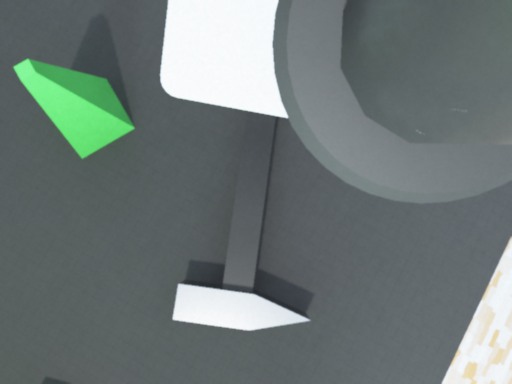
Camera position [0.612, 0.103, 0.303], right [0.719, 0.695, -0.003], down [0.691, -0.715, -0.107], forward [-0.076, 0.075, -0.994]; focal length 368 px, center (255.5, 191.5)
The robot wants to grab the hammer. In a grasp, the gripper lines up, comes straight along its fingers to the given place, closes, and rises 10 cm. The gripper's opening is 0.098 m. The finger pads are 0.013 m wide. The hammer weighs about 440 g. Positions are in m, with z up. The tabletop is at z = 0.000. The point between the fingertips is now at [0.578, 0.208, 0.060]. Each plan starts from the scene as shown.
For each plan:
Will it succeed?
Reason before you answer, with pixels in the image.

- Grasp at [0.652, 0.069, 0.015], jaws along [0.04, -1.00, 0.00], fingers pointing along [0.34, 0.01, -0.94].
Open fingertips: [220, 350] and [305, 251]
Their height above the table: 0.015 m
Way in: clear.
The fingers overlap it by 0.013 m from their tips.
Width at the pads: 0.033 m
Once gripped, the pads press on it about 10° from head-on.
Weight: about 440 g
Center of mass: [233, 291]
The pads can hold that.
Answer: Yes.

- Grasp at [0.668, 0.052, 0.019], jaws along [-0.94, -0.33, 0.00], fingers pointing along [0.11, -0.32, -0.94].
Open fingertips: [204, 305] and [323, 362]
Their height above the table: 0.019 m
Way in: a finger hits the hammer at [205, 295].
Answer: No.
